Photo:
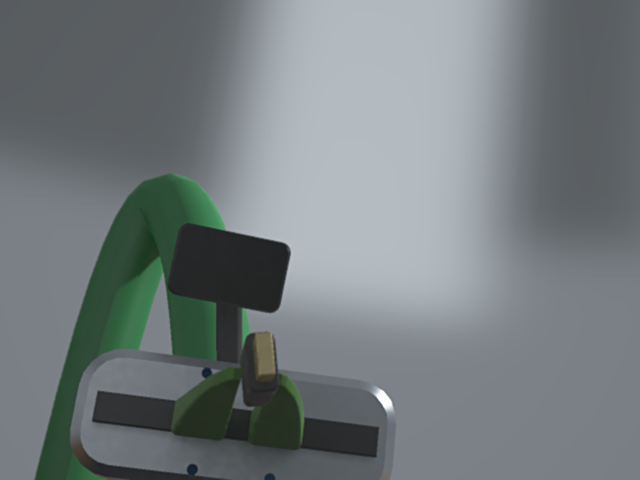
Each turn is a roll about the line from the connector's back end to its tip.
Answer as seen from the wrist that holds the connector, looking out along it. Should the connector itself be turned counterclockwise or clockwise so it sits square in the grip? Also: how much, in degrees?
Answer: counterclockwise, 12°
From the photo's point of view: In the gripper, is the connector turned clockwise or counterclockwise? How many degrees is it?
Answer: counterclockwise, 12°
